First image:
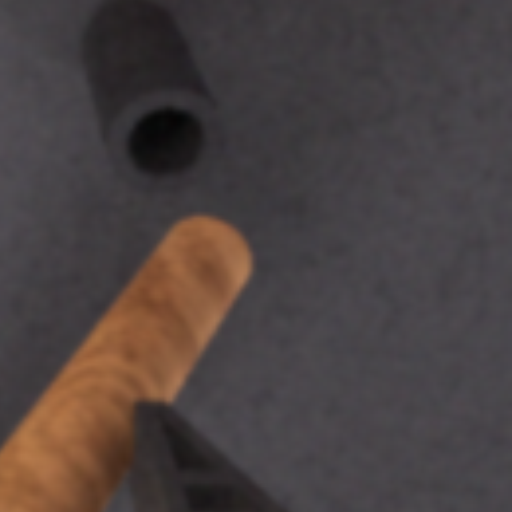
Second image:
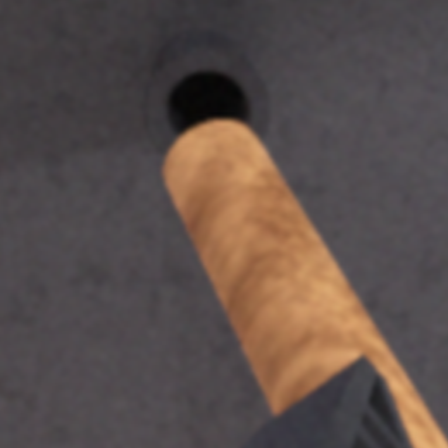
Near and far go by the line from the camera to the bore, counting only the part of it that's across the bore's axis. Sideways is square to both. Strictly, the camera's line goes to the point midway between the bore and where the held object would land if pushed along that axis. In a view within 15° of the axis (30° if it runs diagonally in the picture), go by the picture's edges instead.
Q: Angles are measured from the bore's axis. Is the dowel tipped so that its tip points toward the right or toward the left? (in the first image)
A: Its tip points toward the right.

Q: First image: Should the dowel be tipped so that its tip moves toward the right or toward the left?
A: Its tip should move toward the left.

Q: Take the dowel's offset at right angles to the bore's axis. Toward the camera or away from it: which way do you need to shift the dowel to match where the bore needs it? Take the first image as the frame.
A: Away

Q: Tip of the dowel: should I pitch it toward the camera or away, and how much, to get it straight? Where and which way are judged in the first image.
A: Toward, 14°

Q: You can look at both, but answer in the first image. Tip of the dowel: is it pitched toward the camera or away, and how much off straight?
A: Away, 14°
